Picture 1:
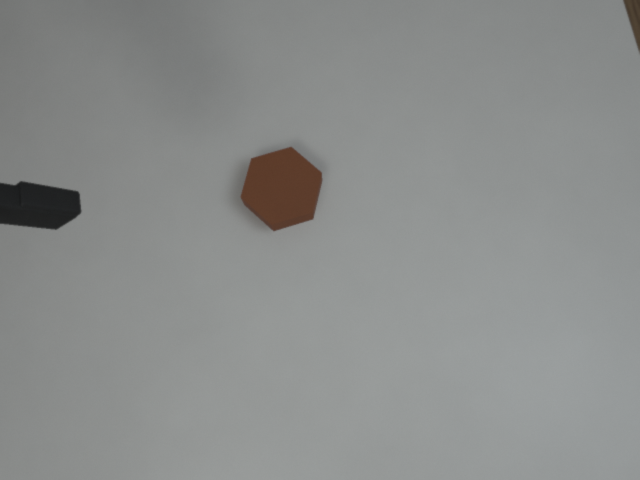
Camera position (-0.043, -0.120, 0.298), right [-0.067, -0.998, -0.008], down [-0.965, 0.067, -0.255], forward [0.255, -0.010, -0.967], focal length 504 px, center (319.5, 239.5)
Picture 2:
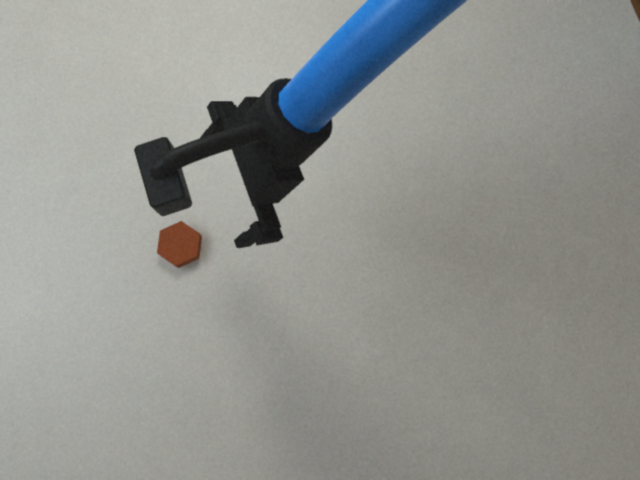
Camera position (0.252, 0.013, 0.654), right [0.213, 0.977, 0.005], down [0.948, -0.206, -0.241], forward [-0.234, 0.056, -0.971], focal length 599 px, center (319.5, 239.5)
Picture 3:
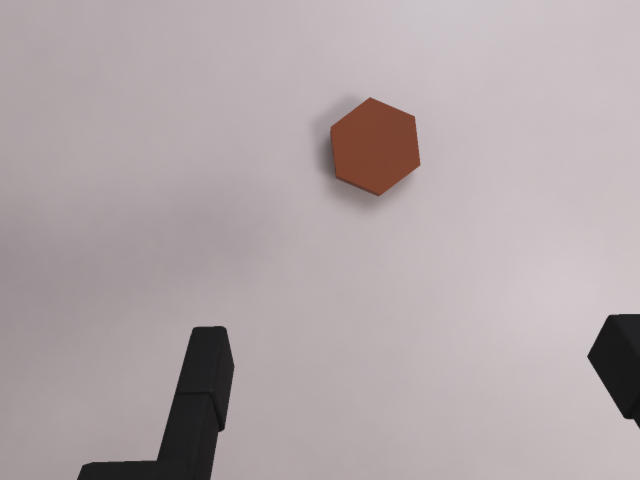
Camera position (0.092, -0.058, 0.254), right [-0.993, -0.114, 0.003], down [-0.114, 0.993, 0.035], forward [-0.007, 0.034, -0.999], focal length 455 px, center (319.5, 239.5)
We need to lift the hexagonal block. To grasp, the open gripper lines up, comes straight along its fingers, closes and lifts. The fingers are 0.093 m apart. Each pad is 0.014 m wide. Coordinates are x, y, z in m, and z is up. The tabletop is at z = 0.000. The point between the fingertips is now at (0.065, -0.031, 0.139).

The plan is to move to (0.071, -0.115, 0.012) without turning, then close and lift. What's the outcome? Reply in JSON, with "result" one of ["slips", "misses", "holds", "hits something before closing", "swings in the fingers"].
{"result": "holds"}

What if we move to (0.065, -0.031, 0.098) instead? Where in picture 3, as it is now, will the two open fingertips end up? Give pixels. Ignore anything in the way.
(253, 315) and (524, 307)

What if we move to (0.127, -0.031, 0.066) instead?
(117, 282) and (341, 276)

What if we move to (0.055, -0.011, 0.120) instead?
(268, 400) and (581, 390)

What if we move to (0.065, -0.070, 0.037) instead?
(280, 209) and (476, 204)

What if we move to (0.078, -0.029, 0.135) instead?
(181, 346) and (535, 336)

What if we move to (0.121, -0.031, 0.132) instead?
(28, 316) and (374, 306)

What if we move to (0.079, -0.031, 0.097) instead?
(213, 309) and (481, 301)
